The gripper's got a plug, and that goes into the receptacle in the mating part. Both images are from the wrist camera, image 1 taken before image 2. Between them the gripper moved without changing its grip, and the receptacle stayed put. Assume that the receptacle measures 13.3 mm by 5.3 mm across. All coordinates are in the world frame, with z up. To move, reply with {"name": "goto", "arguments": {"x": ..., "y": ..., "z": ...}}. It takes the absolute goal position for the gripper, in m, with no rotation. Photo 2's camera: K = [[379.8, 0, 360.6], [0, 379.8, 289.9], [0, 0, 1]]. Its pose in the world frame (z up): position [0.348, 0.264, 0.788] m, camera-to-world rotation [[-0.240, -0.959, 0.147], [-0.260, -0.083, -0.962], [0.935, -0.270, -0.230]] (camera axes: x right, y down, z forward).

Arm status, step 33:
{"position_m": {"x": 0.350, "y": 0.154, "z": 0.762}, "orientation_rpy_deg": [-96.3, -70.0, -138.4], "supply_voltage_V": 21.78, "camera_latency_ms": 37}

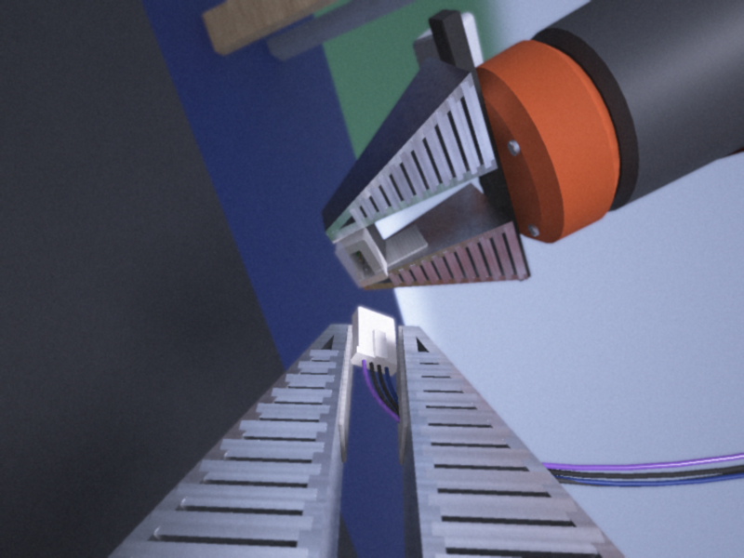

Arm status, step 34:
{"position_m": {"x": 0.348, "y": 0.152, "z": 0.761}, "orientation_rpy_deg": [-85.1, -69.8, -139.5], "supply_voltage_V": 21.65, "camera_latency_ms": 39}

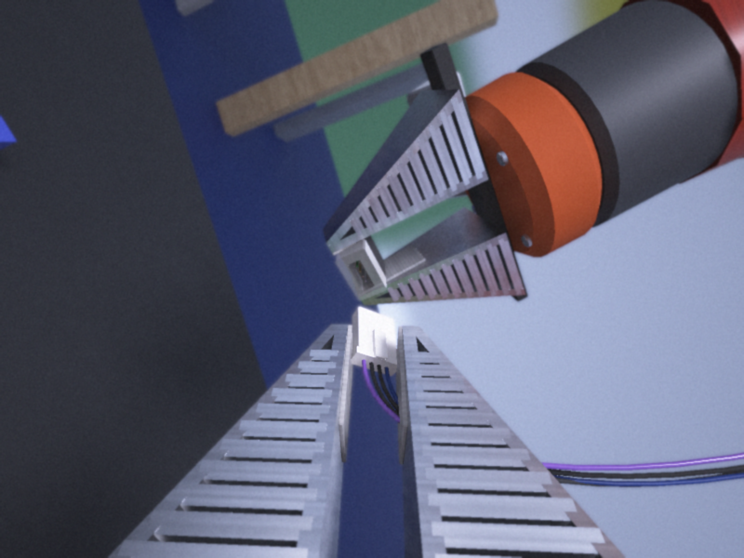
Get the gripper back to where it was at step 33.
{"name": "goto", "arguments": {"x": 0.350, "y": 0.154, "z": 0.762}}
